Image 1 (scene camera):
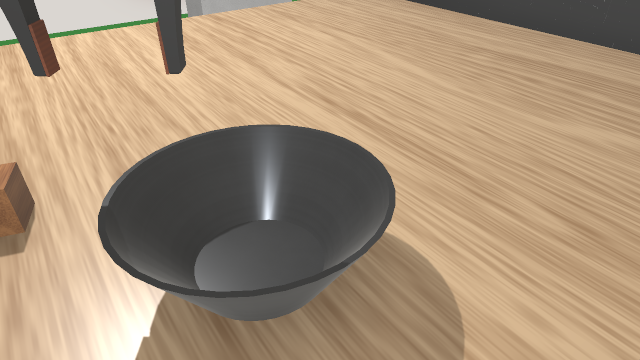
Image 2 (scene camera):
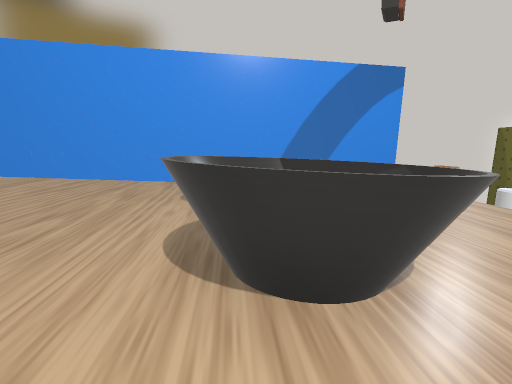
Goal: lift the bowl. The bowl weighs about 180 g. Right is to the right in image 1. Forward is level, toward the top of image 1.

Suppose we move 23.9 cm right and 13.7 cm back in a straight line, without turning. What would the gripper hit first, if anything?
Nothing
